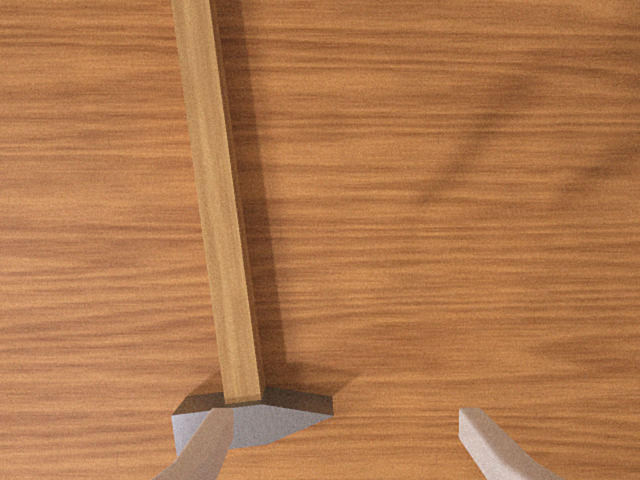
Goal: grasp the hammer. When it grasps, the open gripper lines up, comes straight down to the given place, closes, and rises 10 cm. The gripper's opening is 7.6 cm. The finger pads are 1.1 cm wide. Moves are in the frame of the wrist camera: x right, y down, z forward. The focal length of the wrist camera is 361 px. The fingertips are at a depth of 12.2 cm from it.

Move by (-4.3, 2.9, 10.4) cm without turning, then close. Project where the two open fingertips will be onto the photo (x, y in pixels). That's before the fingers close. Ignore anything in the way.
(205, 385) and (327, 385)

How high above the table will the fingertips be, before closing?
1.2 cm

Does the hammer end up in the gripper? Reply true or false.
true

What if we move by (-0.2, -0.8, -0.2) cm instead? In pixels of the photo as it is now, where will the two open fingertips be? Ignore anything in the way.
(226, 402) and (455, 402)

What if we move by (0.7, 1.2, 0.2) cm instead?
(256, 458) and (479, 457)

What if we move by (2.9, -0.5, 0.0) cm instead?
(319, 408) and (544, 408)

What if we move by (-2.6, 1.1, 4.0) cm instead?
(197, 402) and (367, 402)

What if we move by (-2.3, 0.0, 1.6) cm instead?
(182, 402) and (382, 402)

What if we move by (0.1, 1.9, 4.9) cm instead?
(261, 412) and (422, 412)

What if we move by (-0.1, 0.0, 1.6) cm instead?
(242, 402) and (441, 402)
